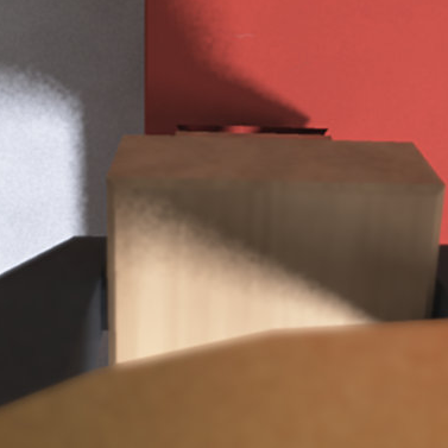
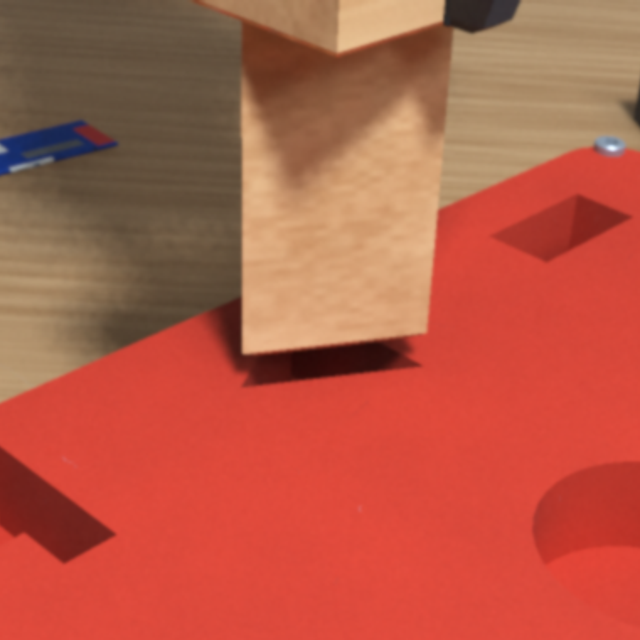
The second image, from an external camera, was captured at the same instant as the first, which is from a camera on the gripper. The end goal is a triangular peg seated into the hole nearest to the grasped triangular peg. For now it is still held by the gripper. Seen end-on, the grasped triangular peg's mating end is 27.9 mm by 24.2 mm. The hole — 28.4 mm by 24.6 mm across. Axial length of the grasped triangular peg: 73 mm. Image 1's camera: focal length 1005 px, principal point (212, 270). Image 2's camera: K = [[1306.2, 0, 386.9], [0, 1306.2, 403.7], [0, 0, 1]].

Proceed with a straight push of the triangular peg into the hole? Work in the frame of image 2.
Yes. It's lined up and straight, so push it straight in.
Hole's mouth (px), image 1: (250, 169)
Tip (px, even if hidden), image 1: (251, 174)
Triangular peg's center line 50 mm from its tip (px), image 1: (261, 270)
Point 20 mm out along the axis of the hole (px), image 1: (254, 199)
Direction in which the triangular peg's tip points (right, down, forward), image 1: [0.01, -0.35, 0.94]
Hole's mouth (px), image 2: (319, 348)
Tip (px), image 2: (321, 322)
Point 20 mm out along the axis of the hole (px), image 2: (325, 230)
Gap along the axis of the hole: 4.5 mm
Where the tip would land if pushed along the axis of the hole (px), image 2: (320, 347)
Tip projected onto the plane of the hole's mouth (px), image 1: (250, 168)
